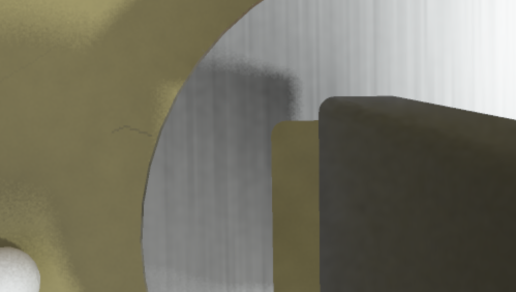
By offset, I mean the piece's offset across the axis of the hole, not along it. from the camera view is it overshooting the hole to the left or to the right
to the right
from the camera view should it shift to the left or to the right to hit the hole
to the left
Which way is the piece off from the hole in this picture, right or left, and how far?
Right, 5.7 mm
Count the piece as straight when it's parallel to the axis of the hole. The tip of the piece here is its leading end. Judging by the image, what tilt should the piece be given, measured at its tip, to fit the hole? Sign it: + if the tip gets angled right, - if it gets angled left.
3.0°
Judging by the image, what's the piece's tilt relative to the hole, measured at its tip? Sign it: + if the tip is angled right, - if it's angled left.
-3.0°
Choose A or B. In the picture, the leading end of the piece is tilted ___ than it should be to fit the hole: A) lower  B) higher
A
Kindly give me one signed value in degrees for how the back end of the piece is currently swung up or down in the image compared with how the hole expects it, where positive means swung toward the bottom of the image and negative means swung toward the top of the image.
-3.9°
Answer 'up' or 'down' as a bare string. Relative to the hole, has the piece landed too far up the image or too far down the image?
up
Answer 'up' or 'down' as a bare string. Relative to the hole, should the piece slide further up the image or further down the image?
down
